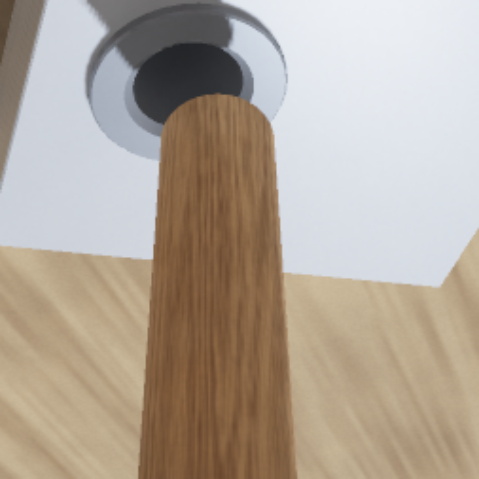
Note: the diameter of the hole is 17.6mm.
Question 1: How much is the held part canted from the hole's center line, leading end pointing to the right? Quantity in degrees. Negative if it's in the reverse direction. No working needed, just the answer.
7
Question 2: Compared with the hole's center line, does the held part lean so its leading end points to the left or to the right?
Right
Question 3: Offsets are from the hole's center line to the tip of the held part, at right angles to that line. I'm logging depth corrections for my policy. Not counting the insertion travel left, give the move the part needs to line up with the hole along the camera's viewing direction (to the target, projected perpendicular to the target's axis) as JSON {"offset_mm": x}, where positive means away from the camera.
{"offset_mm": 1}
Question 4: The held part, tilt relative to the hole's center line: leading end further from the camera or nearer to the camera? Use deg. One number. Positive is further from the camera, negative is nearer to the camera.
11
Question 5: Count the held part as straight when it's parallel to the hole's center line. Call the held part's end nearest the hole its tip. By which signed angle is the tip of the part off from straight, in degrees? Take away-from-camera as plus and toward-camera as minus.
+11°
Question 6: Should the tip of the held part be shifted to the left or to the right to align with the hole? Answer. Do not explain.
Left
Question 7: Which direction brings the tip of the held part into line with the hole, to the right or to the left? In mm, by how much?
Left, 3 mm
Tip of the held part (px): (217, 142)
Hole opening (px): (189, 92)
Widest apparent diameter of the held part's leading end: 113 px
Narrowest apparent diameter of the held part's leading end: 94 px
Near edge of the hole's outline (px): (180, 50)
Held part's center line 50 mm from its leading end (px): (217, 385)
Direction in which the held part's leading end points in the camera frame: [0.00, -0.60, 0.80]
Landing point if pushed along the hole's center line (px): (206, 85)
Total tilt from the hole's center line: 13°
